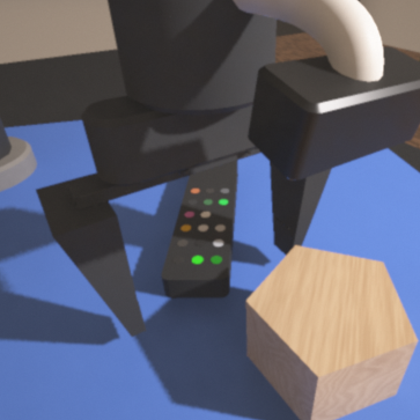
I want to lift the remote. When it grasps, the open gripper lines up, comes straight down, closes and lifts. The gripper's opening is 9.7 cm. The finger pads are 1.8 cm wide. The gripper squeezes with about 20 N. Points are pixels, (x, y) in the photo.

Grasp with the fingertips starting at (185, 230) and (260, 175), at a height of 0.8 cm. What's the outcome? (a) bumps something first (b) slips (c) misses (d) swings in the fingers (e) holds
a
